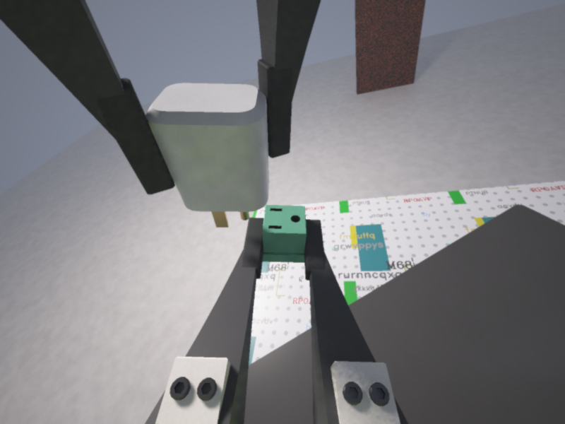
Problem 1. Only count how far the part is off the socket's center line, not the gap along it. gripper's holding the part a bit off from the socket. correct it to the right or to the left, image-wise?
to the right
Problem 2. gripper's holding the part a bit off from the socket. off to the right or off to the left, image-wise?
to the left
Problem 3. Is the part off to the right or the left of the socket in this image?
The left
